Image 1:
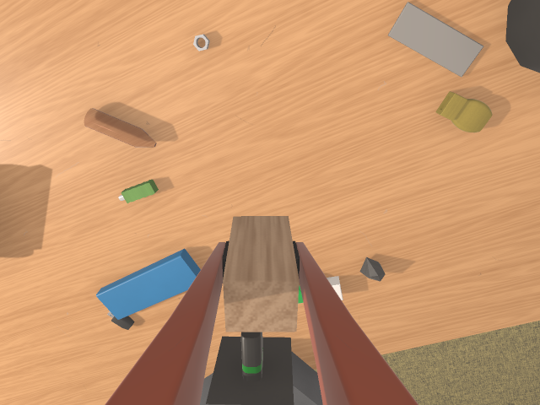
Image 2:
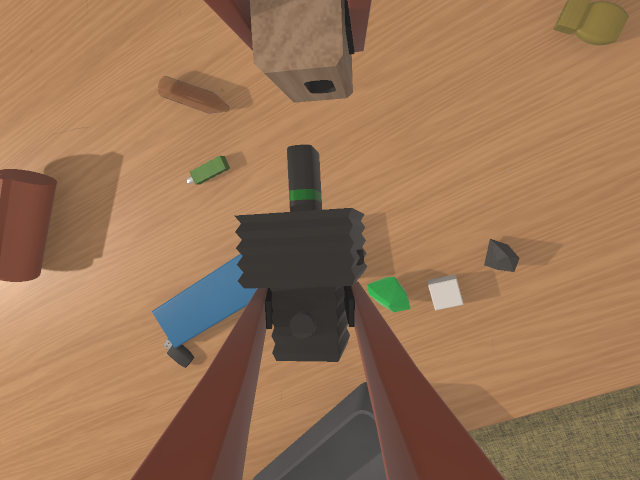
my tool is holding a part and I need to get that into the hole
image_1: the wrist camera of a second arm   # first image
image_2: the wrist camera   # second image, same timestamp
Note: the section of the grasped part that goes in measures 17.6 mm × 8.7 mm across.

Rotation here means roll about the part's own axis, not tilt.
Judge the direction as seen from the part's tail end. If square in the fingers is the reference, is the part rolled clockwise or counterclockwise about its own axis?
Counterclockwise
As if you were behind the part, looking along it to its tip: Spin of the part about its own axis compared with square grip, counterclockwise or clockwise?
Counterclockwise
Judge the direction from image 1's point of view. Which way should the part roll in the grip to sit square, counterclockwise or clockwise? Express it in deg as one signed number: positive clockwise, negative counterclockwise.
-13
